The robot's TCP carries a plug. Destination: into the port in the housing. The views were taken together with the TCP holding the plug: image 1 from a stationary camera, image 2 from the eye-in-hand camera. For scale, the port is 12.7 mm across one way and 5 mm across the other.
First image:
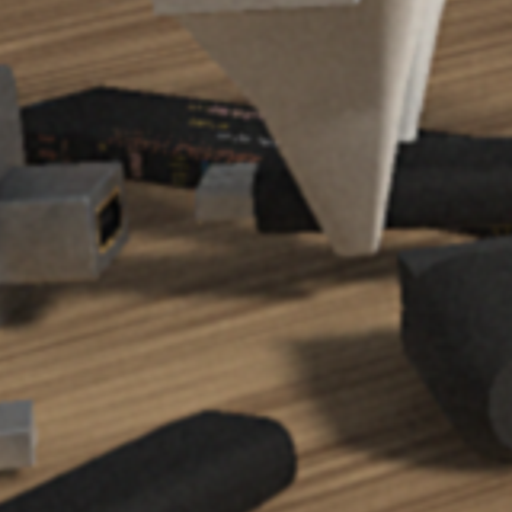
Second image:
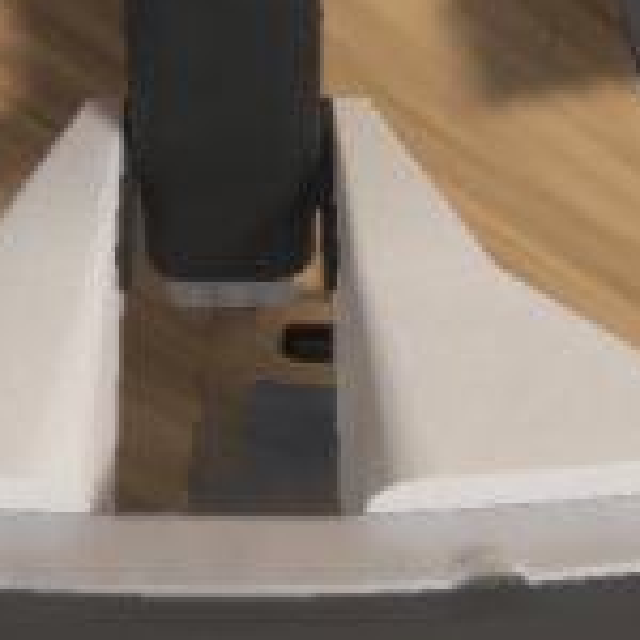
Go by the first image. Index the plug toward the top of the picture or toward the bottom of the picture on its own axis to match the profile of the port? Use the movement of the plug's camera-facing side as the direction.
Up
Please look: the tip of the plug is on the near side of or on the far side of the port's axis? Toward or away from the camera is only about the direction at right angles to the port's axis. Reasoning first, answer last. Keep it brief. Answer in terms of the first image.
The first image: leading end at [204, 193], port at [109, 220]
The second image: leading end at [232, 289], port at [341, 343]
Let g be the gap along the axis, d the offset away from the first image's camera, and s the offset downward in the first image
s ≈ -3.0 mm
In the first image it looks 12.7 mm out along the axis: 0.97 g + 0.25 d = 12.7
In the second image it looks -11.3 mm across the axis (right is positive): -0.98 d + 0.2 s = -11.3
Solving: g = 10.3 mm, d = 10.9 mm
Answer: Far side
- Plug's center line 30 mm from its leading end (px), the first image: [427, 183]
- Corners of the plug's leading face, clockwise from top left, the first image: [211, 162], [214, 193], [197, 224], [193, 192]
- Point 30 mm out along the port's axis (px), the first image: [335, 209]
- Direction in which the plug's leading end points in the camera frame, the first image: [-0.99, 0.05, 0.12]
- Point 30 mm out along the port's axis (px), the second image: [358, 179]
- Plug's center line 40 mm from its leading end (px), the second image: [222, 22]
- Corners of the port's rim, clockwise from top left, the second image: [282, 320], [403, 325], [403, 366], [278, 360]
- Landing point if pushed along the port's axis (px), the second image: [232, 339]
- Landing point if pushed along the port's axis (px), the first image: [129, 196]
